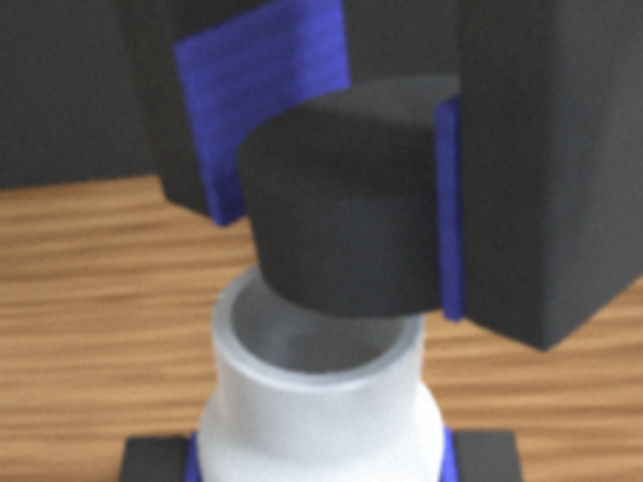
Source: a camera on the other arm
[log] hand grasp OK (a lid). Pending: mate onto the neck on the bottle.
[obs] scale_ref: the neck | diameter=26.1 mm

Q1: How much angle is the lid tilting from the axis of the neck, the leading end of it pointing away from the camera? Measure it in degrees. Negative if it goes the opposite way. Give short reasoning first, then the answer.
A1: If it were straight, the lid would be seen about 54° from end-on
It's seen about 63° from end-on
Its back end leans 63 - 54 = 9° farther from the camera, so its leading end points closer to the camera
Answer: -9
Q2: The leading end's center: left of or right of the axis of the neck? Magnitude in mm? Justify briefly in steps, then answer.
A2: Leading end at (400, 243), neck at (318, 313)
Gap along the axis ≈ 11.8 mm
Pushed straight on, it lands at (395, 325)
Its miss has a component of 77.5 px right
Scale that way ≈ 8.28 px/mm
Offset = 77.5 / 8.28 = 9.4 mm
Answer: 9.4 mm right
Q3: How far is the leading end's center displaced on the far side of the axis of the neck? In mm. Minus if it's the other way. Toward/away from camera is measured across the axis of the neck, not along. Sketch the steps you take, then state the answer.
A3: Leading end at (400, 243), neck at (318, 313)
Gap along the axis ≈ 11.8 mm
Pushed straight on, it lands at (395, 325)
Its miss has a component of 11.1 px closer to the camera
Scale that way ≈ 5.47 px/mm
Offset = 11.1 / 5.47 = 2.0 mm
Answer: -2.0
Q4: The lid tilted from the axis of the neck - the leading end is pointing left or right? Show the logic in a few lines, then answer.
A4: Leading end at (400, 243)
10 mm back along its center line: (391, 153)
If it were straight, that would be at (406, 160)
The difference has a component of 15.0 px left
At about 9.83 px/mm, that's 15.0 / 9.83 = 1.5 mm
Its back end leans asin(1.5 / 10) = 9° that way, so its leading end points right
Answer: Right
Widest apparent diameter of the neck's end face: 206 px
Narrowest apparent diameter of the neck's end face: 135 px
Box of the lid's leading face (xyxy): [260, 180, 548, 320]
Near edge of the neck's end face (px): (313, 385)
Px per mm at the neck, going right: 8.2
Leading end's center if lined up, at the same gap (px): (316, 230)
